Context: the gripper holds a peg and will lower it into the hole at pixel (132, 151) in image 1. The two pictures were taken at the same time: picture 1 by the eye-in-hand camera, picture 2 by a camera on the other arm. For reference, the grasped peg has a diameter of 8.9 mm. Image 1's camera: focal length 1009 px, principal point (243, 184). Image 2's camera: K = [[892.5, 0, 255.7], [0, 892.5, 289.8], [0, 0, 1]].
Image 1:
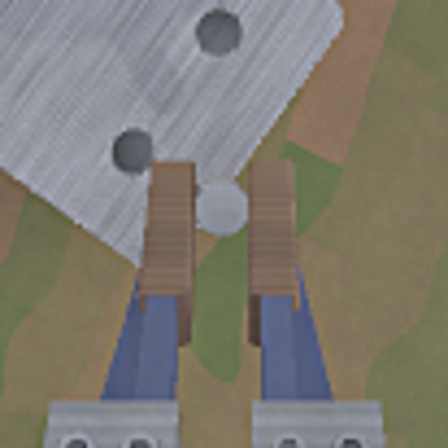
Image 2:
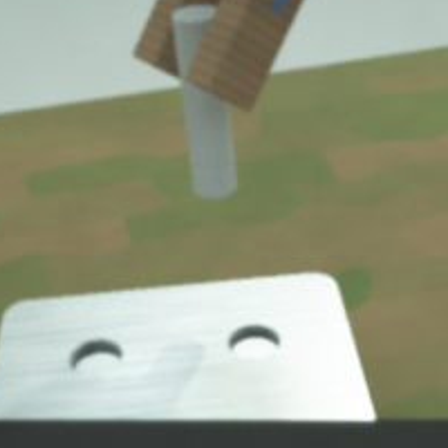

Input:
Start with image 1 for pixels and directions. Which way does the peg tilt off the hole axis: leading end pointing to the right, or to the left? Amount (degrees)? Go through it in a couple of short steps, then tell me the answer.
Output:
Leading end at (221, 197)
30 mm back along its center line: (221, 206)
If it were straight, that would be at (217, 208)
The difference has a component of 4.3 px to the right
At about 5.87 px/mm, that's 4.3 / 5.87 = 0.7 mm
Its tail end leans asin(0.7 / 30) = 1° that way, so its leading end points to the left
So: 1° left

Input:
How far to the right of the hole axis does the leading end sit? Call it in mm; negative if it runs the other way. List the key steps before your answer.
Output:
Leading end at (221, 197), hole at (132, 151)
Gap along the axis ≈ 24.6 mm
Pushed straight in, it lands at (223, 190)
Its miss has a component of 91.0 px to the right
Scale that way ≈ 4.46 px/mm
Offset = 91.0 / 4.46 = 20.4 mm
So: 20.4

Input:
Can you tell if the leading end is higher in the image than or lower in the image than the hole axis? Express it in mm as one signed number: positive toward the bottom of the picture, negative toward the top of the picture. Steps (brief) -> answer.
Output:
Leading end at (221, 197), hole at (132, 151)
Gap along the axis ≈ 24.6 mm
Pushed straight in, it lands at (223, 190)
Its miss has a component of 39.1 px toward the bottom of the picture
Scale that way ≈ 4.5 px/mm
Offset = 39.1 / 4.5 = 8.7 mm
So: 8.7
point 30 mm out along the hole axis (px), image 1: (115, 154)
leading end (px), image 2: (215, 187)
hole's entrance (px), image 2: (254, 340)
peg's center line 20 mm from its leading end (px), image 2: (205, 99)
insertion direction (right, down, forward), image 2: [0.04, 0.80, 0.60]
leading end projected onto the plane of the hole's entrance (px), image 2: (223, 281)

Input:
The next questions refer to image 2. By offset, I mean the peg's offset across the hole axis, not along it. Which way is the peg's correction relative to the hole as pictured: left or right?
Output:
Right

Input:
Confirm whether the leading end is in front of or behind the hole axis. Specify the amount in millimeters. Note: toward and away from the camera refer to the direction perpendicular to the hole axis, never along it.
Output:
21.4 mm behind
